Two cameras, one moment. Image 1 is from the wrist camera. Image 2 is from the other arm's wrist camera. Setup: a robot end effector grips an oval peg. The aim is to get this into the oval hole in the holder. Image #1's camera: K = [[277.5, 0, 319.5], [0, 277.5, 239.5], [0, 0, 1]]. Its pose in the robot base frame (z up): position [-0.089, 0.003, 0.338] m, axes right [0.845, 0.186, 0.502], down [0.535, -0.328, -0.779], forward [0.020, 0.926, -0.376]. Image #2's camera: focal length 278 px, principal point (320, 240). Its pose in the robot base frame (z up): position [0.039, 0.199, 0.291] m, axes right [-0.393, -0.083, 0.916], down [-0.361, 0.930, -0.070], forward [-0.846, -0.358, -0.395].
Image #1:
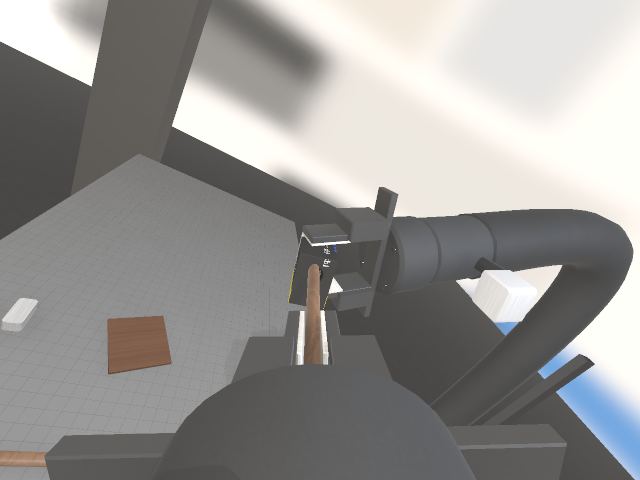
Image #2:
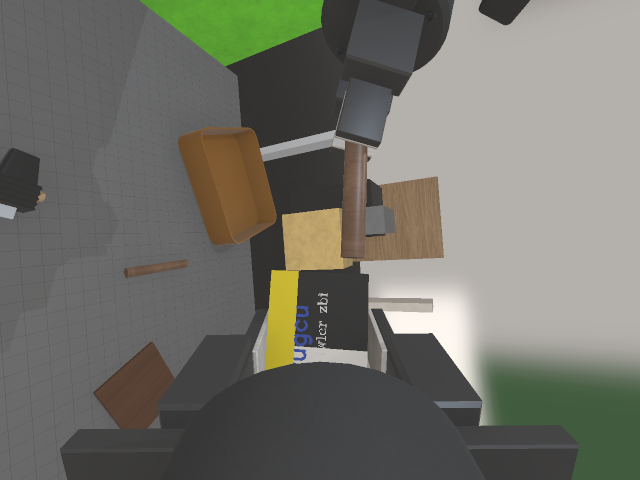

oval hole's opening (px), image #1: (317, 276)
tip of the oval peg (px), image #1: (313, 271)
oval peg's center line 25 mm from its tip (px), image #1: (313, 293)
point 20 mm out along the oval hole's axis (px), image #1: (317, 293)
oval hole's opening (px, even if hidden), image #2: (335, 273)
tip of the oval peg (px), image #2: (352, 257)
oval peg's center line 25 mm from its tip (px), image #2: (354, 205)
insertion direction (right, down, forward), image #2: [-0.05, 0.99, -0.16]
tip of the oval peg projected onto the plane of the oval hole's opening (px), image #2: (352, 274)
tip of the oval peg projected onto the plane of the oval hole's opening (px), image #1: (313, 265)

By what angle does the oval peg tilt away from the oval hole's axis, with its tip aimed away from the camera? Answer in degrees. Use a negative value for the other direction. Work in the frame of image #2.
0

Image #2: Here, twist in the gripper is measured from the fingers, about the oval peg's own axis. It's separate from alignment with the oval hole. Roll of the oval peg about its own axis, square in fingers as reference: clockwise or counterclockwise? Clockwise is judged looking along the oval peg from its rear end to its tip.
clockwise

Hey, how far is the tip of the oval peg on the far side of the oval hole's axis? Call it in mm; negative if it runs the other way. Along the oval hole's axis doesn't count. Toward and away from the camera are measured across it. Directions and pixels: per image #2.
+4

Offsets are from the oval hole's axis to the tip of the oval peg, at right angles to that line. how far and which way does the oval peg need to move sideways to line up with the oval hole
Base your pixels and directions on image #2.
8 mm left

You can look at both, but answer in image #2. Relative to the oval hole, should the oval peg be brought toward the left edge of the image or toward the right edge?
It should be brought toward the left edge.

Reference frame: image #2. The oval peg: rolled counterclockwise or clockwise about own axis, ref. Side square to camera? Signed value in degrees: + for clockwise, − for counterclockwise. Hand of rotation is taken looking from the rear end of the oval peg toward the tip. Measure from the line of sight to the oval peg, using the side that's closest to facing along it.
-1

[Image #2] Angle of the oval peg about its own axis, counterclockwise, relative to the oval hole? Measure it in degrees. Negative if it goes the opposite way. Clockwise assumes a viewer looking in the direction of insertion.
+2

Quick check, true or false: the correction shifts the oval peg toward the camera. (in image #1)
False

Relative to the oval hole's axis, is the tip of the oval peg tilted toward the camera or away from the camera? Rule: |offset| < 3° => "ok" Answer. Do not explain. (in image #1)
ok
